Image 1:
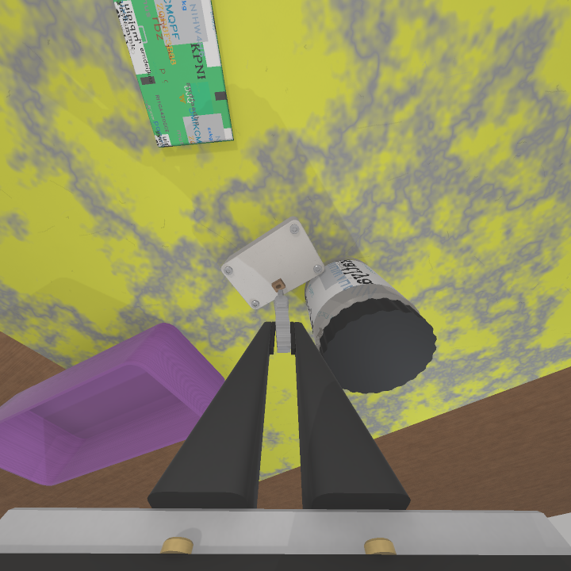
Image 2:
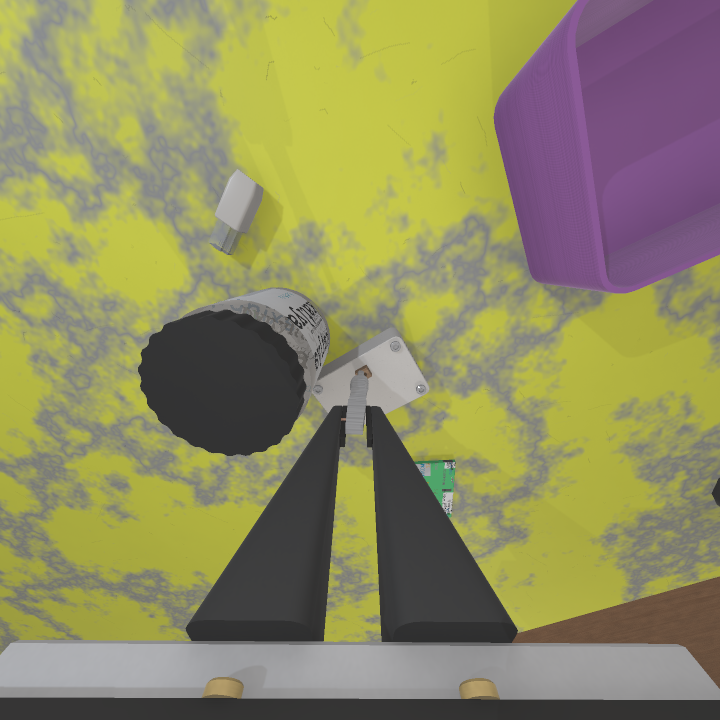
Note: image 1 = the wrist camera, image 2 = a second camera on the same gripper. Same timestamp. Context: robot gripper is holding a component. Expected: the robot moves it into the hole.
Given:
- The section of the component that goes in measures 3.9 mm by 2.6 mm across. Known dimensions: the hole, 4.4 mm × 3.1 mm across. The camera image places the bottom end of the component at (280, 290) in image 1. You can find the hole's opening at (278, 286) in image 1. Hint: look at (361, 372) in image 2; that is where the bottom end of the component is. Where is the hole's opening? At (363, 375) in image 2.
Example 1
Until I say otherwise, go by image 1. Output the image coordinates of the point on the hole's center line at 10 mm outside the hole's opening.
(278, 293)
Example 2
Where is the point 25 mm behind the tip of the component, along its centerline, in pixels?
(281, 310)
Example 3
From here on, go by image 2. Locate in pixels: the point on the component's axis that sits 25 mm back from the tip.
(358, 391)
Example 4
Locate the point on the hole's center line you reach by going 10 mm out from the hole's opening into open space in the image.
(363, 382)
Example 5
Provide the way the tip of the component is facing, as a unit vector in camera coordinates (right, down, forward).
[0.05, -0.33, 0.94]
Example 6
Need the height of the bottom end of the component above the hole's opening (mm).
1.7 mm
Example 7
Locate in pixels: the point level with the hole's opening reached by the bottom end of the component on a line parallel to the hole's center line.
(361, 371)
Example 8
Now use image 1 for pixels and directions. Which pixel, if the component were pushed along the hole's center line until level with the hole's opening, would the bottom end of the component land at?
(280, 289)
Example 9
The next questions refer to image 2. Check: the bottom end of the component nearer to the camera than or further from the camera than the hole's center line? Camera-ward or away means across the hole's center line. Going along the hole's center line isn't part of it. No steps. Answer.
Nearer
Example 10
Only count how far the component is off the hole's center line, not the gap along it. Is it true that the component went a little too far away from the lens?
No
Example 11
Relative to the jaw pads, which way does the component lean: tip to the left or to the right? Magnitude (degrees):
Right, 3 degrees
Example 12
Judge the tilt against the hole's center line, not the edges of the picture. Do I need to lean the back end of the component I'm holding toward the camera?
No.
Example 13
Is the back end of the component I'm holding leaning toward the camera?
Yes.
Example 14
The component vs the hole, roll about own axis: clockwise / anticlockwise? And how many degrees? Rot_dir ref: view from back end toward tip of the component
Hard to tell from this view: probably between 48 degrees clockwise and 7 degrees clockwise. I'd look again from closer, or from another side.
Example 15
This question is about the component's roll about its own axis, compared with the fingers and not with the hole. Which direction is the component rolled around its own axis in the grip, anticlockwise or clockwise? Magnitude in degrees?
Hard to tell from this view: somewhere between 22 degrees clockwise and 19 degrees anticlockwise. I'd look again from closer, or from another side.
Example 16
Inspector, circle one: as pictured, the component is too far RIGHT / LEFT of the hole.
Left
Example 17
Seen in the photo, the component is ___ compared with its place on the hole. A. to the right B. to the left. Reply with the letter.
B
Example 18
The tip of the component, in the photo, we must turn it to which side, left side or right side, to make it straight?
left
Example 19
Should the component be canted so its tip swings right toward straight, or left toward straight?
Left
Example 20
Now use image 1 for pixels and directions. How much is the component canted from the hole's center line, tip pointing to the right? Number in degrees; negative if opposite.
-2
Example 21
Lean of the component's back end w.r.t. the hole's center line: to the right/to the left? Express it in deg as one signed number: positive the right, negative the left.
2
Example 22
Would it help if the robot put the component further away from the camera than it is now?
No
